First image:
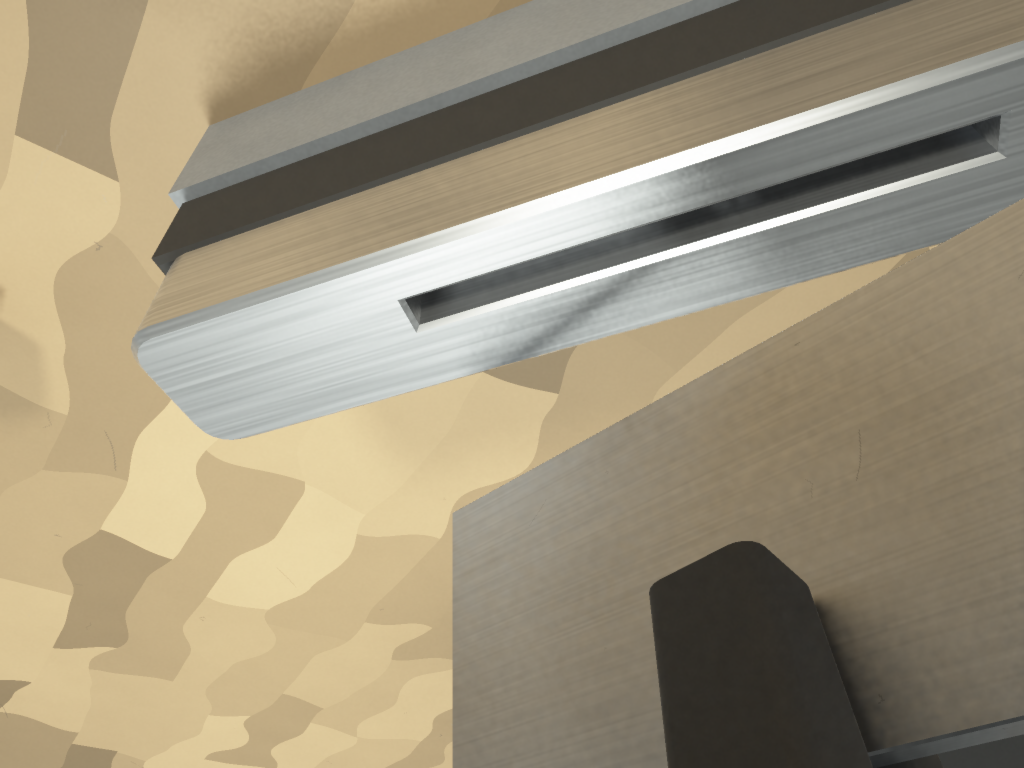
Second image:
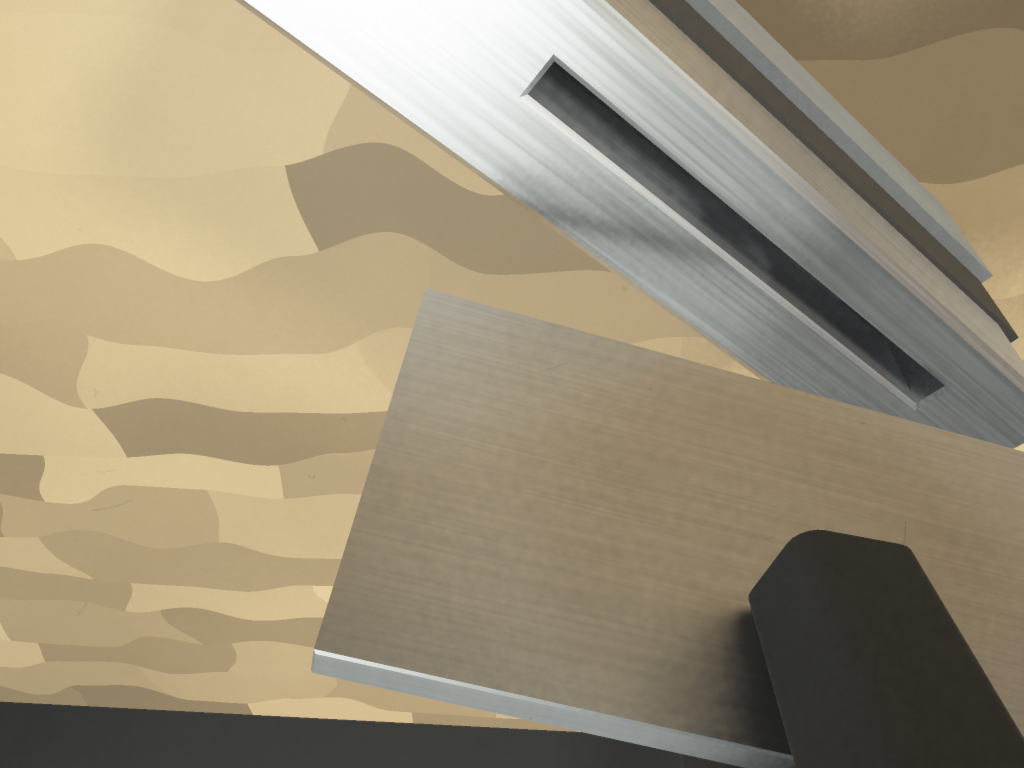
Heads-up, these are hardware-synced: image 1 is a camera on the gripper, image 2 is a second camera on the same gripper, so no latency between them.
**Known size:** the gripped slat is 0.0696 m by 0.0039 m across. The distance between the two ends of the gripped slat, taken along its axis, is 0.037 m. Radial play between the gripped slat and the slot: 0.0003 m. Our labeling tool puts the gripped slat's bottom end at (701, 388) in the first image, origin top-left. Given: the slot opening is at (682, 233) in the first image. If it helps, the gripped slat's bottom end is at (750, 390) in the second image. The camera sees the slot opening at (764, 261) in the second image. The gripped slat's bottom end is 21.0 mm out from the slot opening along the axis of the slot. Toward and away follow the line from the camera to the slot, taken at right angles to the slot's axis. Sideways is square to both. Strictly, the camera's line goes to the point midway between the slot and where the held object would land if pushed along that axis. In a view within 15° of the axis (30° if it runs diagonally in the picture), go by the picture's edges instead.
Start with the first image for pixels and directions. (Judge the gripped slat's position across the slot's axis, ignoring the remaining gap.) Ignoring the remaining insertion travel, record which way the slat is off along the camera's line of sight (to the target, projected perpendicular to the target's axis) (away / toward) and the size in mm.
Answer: Away, 4.5 mm

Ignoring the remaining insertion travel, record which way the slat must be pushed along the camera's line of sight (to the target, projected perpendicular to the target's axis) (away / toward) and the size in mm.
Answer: Toward, 4.5 mm

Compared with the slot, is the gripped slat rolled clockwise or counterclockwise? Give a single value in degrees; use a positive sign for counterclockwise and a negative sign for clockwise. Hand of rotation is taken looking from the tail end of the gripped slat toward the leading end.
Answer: 23

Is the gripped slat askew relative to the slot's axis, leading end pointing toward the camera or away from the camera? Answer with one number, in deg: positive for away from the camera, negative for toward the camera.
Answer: -6

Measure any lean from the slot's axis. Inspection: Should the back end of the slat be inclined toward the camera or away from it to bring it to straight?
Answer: The back end should be inclined 6° toward the camera.

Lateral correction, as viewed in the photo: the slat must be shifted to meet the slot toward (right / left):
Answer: Right

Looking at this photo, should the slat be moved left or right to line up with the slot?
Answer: It should be moved right.

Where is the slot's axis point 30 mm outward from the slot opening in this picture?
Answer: (742, 415)

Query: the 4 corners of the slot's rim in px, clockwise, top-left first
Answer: (404, 302), (1004, 117), (1000, 154), (419, 328)

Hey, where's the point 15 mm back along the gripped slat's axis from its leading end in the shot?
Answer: (735, 514)

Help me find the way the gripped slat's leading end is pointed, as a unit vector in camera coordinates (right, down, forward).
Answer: [-0.05, -0.76, 0.65]

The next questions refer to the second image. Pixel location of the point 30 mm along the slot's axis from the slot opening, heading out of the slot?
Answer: (826, 442)

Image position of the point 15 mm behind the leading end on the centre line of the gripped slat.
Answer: (764, 512)

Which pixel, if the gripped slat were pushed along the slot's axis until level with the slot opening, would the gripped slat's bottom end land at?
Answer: (720, 274)

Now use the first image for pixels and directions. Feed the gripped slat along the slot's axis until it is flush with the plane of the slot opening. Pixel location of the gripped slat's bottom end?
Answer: (667, 270)

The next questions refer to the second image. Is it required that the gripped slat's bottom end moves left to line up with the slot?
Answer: No
